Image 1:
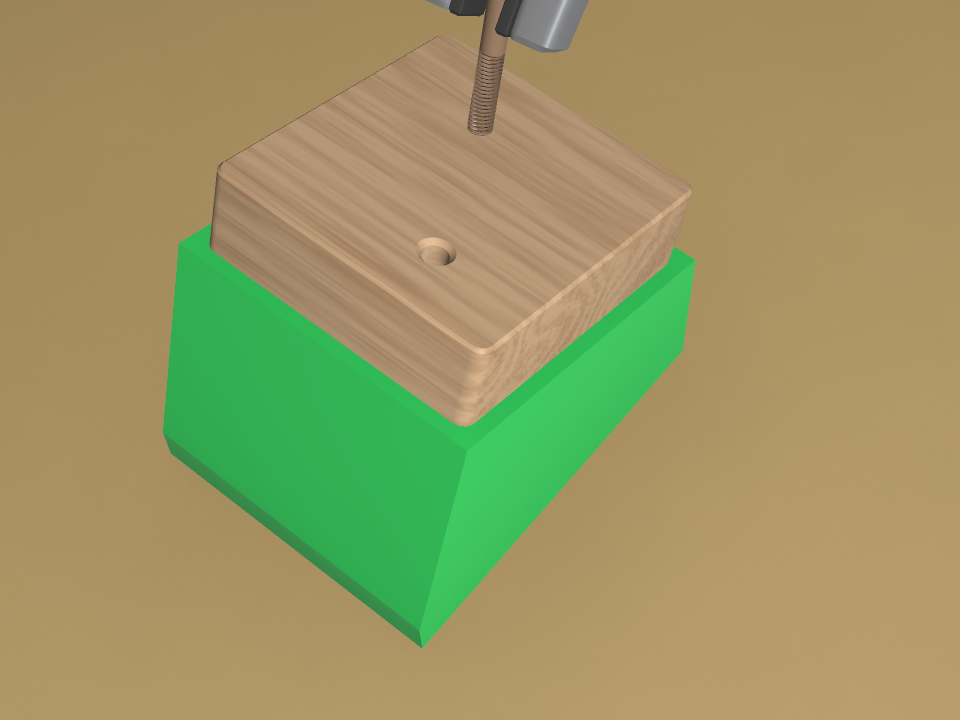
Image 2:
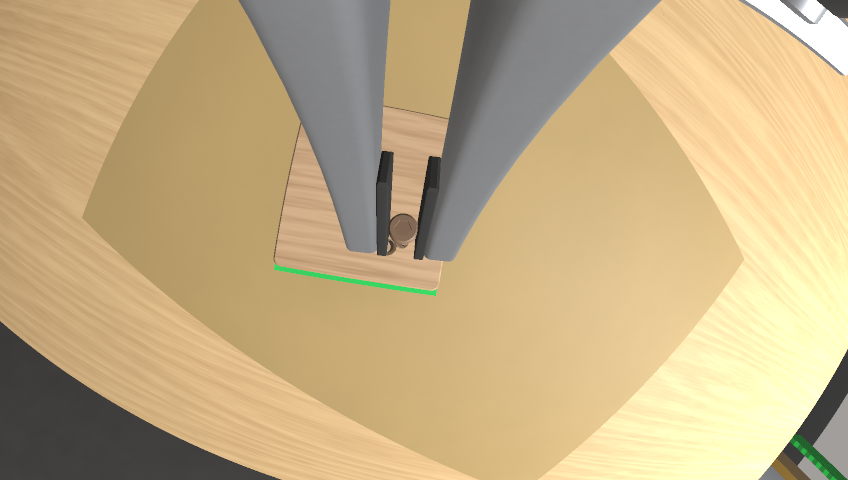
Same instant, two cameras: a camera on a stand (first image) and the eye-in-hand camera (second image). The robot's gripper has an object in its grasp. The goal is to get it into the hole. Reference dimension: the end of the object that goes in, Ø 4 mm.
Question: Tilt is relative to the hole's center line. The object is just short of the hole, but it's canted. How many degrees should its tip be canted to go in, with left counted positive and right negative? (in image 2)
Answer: +5°
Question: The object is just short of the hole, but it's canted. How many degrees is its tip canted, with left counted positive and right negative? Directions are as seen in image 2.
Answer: -5°
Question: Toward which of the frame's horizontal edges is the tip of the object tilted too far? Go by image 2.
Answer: Toward the bottom edge
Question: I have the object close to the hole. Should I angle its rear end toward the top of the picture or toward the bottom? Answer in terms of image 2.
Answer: Bottom
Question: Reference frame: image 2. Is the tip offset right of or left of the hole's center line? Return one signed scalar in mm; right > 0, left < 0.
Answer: +2
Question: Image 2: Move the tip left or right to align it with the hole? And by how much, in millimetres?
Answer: Left, 2 mm
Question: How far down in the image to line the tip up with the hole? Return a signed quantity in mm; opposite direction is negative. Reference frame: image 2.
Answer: +1
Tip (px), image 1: (479, 129)
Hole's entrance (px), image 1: (436, 251)
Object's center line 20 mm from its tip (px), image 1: (498, 11)
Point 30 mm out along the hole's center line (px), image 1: (468, 104)
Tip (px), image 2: (401, 241)
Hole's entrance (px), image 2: (386, 245)
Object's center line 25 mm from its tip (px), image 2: (403, 228)
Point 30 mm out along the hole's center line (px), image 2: (393, 243)
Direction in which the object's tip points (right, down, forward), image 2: [-0.07, 0.11, 0.99]
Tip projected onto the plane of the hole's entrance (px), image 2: (393, 244)
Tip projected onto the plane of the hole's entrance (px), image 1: (450, 256)
